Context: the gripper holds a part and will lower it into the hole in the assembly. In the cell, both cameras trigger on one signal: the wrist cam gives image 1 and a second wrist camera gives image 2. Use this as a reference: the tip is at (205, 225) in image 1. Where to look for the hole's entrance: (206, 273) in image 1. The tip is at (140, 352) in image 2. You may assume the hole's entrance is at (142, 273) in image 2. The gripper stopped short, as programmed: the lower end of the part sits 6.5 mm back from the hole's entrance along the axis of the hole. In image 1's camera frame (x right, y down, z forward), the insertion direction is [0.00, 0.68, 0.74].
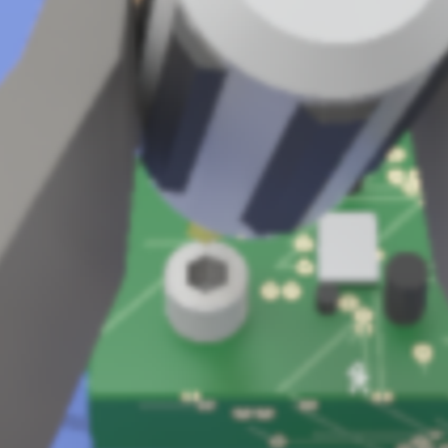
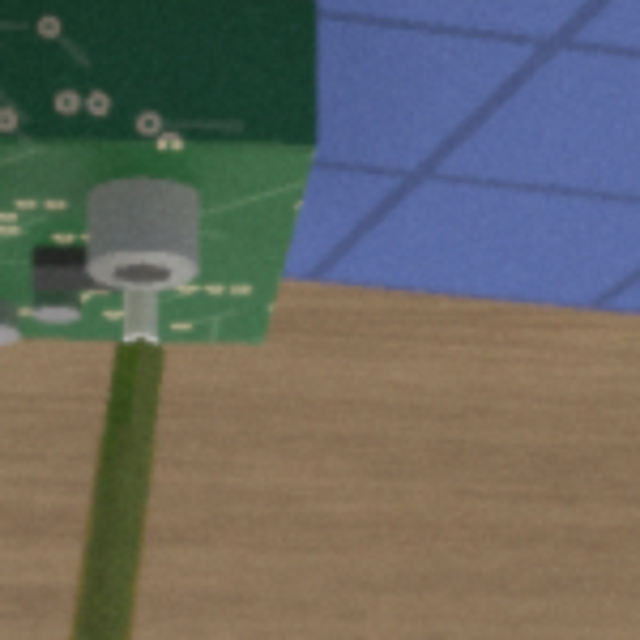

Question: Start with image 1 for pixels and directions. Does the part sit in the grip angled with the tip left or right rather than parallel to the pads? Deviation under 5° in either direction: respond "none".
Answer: Left
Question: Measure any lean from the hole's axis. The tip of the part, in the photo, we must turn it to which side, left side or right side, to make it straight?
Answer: right
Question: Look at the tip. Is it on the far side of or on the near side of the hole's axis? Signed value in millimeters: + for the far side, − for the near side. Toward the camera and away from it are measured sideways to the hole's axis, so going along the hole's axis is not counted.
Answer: 2
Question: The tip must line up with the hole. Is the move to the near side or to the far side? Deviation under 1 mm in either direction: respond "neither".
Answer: Near side
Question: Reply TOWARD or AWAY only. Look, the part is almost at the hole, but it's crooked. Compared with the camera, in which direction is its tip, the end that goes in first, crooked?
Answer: AWAY
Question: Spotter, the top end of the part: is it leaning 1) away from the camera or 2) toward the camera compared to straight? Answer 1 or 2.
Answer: 2
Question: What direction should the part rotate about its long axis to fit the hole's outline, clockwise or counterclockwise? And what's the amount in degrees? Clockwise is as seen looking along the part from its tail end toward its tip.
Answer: Can't tell exactly from this view: probably between 3° clockwise and 25° counterclockwise. A closer look or another angle would help.
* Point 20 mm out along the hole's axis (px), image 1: (204, 170)
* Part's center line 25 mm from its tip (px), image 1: (227, 174)
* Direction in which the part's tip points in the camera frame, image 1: [-0.11, 0.33, 0.94]
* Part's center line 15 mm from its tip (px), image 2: (121, 488)
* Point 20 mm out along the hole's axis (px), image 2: (139, 497)
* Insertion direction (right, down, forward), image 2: [0.02, -0.96, 0.27]
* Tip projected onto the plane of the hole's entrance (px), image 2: (141, 282)
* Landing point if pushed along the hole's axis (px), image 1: (206, 257)
